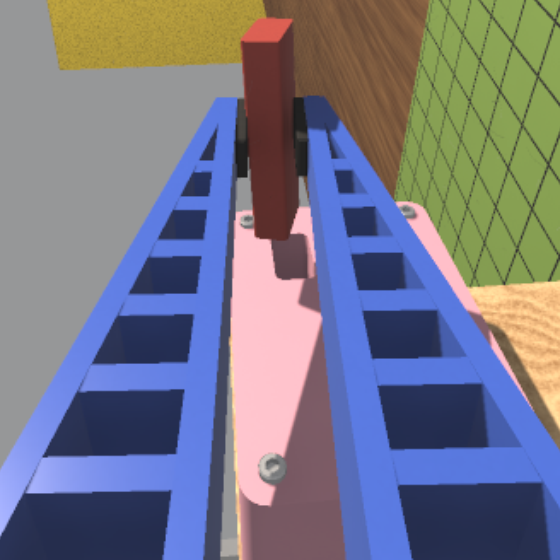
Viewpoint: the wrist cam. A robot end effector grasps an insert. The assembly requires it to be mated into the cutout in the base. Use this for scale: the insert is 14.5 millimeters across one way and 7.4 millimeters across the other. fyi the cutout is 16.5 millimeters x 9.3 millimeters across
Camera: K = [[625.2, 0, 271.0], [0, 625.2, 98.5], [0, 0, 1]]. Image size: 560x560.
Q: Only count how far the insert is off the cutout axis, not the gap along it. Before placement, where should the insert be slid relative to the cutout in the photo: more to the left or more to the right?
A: It should be slid more to the right.

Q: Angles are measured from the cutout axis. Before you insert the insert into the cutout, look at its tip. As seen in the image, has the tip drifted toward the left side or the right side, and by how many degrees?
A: The right side, 2.4 degrees

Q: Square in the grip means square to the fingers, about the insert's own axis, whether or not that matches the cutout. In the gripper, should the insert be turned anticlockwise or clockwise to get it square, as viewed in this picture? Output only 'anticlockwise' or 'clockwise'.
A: anticlockwise

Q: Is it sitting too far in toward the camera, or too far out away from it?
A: Too far in toward the camera

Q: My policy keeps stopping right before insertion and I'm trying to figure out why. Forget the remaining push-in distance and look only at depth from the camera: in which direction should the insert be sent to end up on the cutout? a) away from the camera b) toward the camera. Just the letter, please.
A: a

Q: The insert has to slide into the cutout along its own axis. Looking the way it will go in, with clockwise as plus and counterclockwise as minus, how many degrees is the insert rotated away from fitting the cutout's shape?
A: +18.2°
